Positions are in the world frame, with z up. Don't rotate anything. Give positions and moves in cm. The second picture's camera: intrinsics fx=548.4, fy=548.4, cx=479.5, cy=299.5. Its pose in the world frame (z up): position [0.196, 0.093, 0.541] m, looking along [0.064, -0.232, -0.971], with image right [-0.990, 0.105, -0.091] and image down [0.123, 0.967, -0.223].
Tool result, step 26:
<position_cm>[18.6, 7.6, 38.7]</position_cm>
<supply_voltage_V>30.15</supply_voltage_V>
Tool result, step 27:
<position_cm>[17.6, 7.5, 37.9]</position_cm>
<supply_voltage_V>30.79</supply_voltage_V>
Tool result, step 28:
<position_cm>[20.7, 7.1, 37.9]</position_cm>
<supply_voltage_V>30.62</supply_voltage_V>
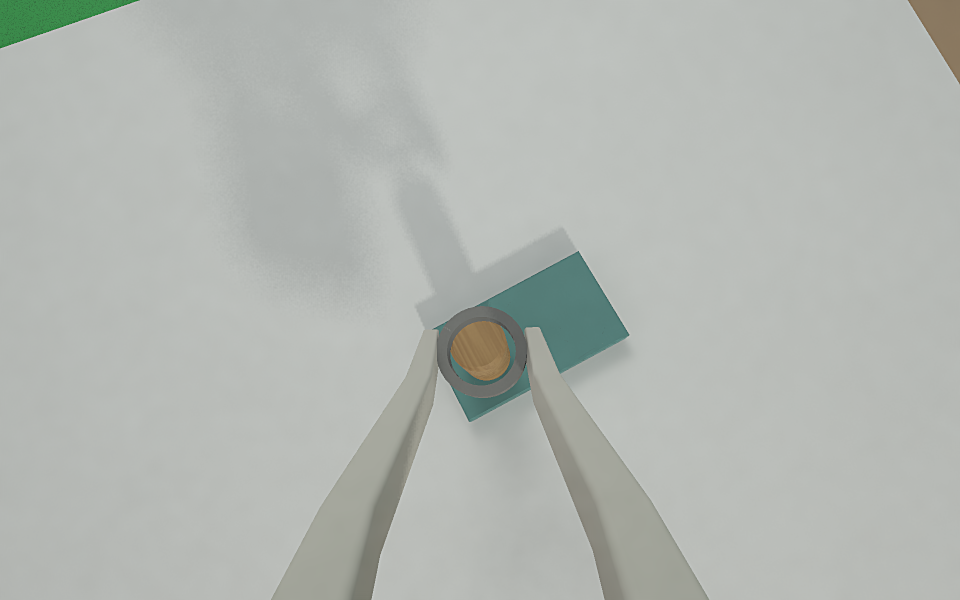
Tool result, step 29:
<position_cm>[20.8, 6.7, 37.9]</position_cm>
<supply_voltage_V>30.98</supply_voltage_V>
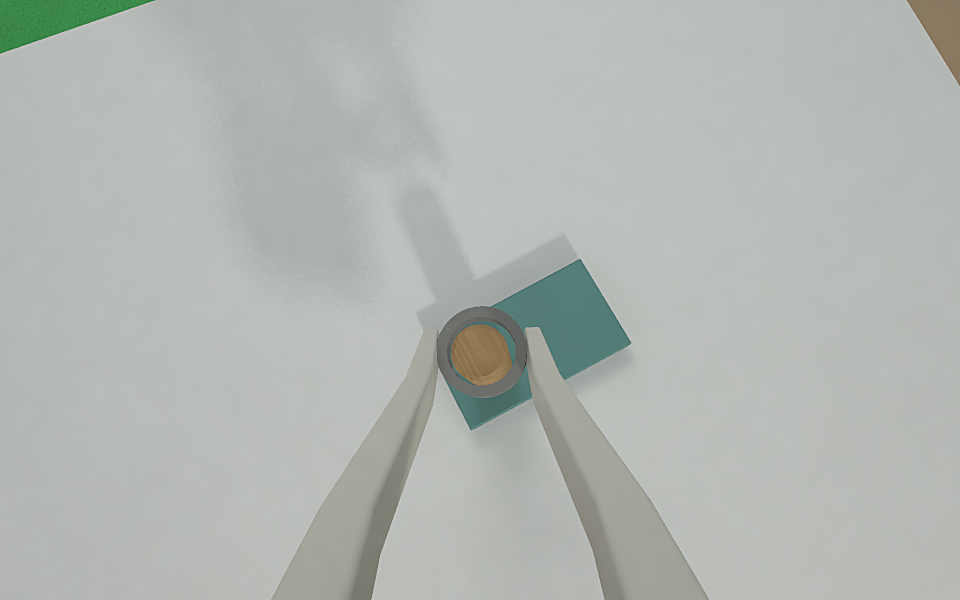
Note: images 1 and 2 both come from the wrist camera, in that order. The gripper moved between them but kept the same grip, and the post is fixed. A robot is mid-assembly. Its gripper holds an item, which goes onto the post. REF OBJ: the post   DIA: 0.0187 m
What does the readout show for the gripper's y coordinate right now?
6.7 cm
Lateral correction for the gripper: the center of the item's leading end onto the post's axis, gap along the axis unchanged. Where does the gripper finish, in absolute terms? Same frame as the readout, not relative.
[21.1, 6.4, 37.9]
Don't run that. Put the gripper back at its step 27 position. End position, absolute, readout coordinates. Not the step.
[17.6, 7.5, 37.9]
